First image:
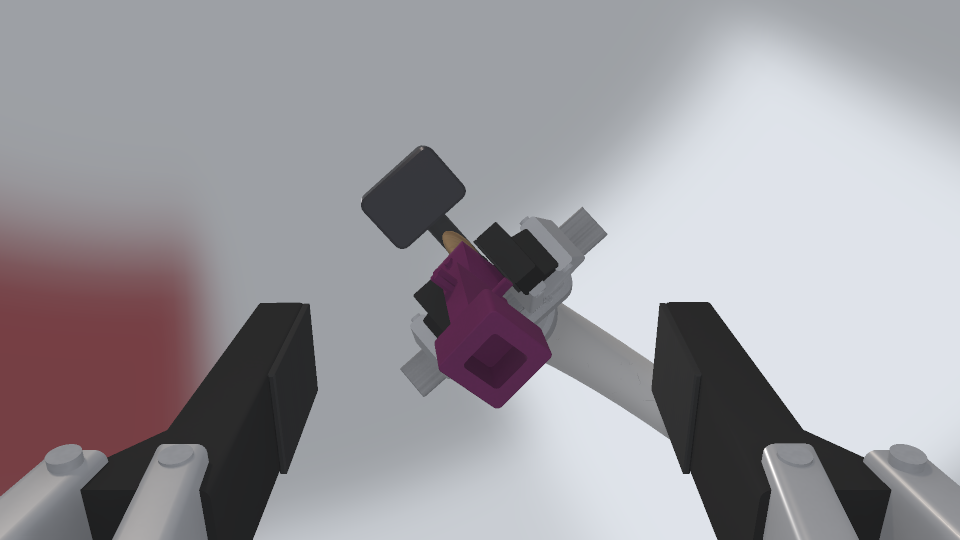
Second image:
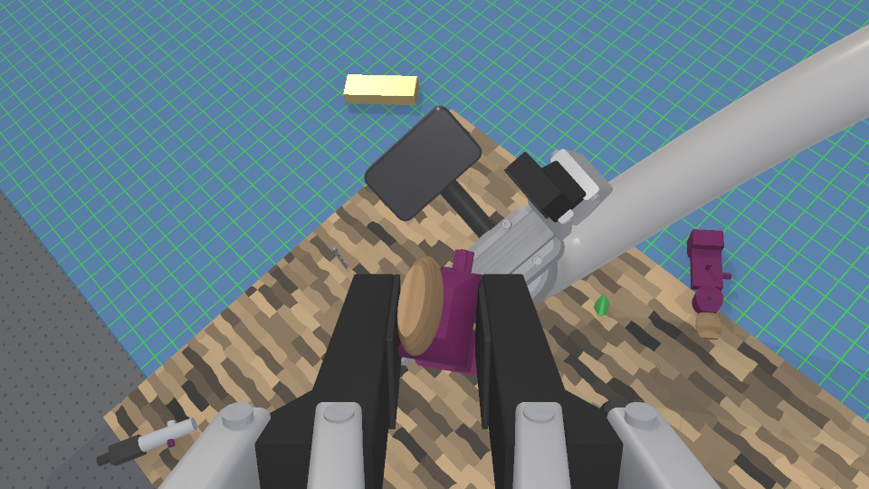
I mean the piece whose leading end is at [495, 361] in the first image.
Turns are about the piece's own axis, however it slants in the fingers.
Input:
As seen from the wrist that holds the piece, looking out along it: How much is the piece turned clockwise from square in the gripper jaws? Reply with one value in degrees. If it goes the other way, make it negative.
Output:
+10
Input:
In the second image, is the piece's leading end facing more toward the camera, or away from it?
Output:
Away
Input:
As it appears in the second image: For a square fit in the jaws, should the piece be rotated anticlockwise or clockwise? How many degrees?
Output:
Anticlockwise, 10°
